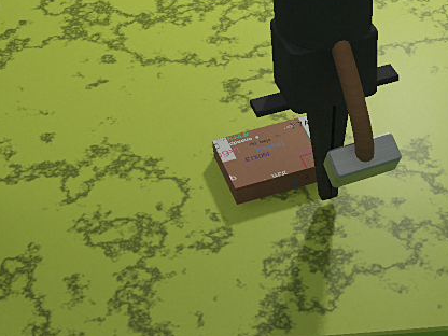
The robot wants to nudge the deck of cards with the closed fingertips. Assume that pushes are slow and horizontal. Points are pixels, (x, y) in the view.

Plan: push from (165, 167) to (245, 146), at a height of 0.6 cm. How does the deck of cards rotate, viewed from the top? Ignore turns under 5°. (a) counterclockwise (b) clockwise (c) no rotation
b
